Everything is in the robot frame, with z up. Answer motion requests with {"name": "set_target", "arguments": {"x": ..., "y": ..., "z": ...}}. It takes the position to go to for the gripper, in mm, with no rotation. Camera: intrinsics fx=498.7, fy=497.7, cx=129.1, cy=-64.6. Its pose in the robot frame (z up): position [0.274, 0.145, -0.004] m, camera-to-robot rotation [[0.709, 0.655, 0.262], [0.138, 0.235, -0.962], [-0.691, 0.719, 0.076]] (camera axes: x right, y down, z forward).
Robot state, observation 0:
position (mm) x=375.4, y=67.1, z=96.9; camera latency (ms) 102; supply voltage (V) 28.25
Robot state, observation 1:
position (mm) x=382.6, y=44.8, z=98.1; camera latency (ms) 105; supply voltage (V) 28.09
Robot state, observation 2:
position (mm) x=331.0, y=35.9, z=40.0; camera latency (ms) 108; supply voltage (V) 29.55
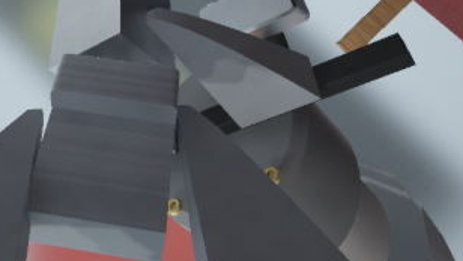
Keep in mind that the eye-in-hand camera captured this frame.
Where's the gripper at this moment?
x=331.0, y=35.9, z=40.0
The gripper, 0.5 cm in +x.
{"name": "set_target", "arguments": {"x": 336.0, "y": 35.9, "z": 40.0}}
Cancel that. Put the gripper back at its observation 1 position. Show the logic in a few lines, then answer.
Now at x=331.0, y=35.9, z=40.0
Move by x=51.6, y=8.9, z=58.1
x: 331.0 + 51.6 = 382.6
y: 35.9 + 8.9 = 44.8
z: 40.0 + 58.1 = 98.1
Answer: {"name": "set_target", "arguments": {"x": 382.6, "y": 44.8, "z": 98.1}}
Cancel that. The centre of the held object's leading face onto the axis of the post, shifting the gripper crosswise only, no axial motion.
{"name": "set_target", "arguments": {"x": 330.7, "y": 34.9, "z": 42.3}}
